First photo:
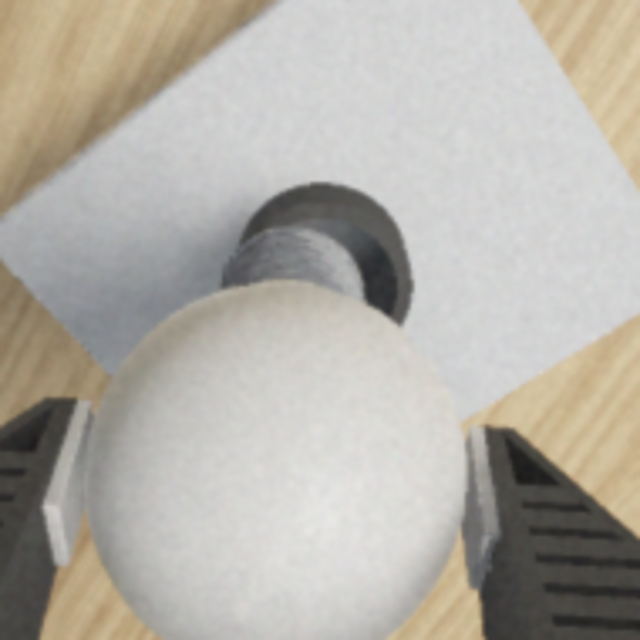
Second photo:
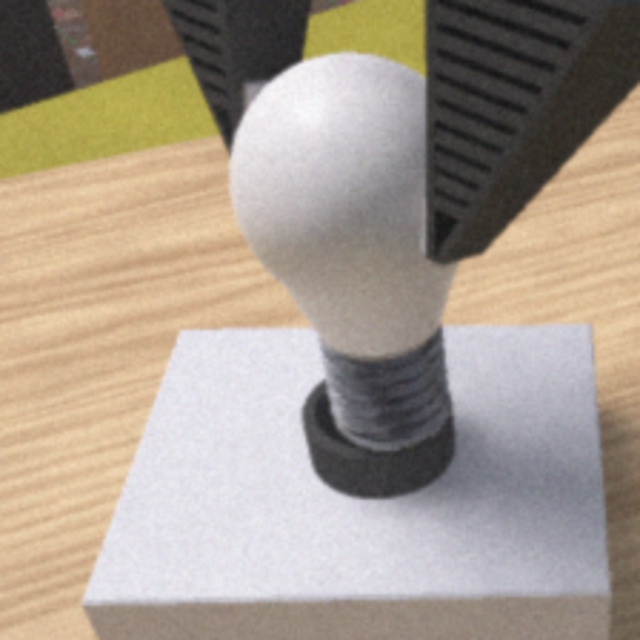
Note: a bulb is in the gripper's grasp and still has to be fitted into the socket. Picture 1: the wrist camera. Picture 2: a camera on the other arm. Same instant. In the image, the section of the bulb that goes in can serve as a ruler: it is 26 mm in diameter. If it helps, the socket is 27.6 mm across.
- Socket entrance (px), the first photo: [321, 290]
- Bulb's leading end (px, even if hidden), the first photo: [292, 290]
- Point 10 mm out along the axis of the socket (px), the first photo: [321, 313]
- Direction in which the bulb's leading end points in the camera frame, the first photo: [0.00, -0.37, 0.93]
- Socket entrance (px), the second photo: [377, 406]
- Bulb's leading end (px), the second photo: [392, 413]
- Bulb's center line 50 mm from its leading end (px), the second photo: [362, 210]
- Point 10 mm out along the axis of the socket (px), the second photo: [371, 371]
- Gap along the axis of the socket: 1.1 mm
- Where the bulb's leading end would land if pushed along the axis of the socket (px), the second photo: [393, 416]
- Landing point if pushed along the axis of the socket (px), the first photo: [292, 287]

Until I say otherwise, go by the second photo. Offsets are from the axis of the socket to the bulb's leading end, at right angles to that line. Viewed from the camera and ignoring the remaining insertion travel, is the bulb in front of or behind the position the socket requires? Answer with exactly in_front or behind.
in_front

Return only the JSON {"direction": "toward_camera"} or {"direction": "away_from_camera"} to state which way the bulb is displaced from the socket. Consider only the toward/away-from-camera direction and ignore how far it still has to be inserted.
{"direction": "toward_camera"}

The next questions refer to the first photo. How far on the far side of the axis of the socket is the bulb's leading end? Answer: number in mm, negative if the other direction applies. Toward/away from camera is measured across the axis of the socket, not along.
-0.3
